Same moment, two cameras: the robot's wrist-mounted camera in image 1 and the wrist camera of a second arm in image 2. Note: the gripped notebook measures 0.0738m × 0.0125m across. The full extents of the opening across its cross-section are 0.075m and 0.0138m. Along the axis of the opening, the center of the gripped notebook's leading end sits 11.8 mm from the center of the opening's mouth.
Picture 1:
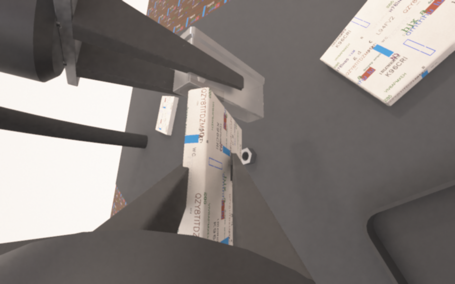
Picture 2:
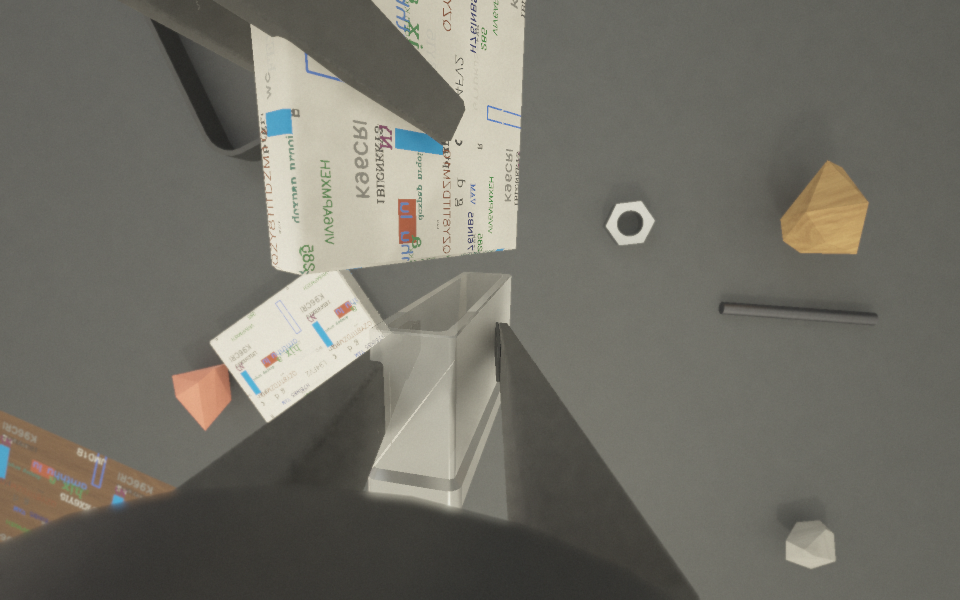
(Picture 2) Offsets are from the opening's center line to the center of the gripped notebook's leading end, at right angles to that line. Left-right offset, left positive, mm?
11.1 mm
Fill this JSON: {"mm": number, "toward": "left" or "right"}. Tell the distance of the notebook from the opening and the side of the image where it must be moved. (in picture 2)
{"mm": 11.1, "toward": "right"}
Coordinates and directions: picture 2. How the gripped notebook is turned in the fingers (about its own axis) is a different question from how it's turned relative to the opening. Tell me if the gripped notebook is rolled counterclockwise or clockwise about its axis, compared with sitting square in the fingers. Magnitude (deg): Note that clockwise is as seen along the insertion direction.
Counterclockwise, 17°
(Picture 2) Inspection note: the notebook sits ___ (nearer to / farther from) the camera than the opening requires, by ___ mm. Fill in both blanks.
Nearer to, 8.3 mm
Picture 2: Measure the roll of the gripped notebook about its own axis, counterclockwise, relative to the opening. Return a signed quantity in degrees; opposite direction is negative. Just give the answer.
-27
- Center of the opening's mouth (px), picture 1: (224, 106)
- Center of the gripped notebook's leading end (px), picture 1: (221, 114)
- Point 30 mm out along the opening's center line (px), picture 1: (223, 144)
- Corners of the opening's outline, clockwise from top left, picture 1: (177, 92), (189, 84), (260, 118), (247, 121)
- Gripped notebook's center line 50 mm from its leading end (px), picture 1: (218, 188)
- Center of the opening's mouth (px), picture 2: (460, 293)
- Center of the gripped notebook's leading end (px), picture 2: (420, 256)
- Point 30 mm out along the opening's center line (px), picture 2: (461, 187)
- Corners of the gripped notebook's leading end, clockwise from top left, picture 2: (273, 268), (488, 246), (515, 248), (300, 275)
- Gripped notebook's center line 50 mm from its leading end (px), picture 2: (418, 48)
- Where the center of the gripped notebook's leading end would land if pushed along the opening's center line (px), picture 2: (421, 300)
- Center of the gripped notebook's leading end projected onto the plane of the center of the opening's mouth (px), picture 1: (221, 98)
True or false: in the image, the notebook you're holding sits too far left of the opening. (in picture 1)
True
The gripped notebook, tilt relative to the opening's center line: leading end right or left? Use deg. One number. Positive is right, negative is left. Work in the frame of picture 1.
0
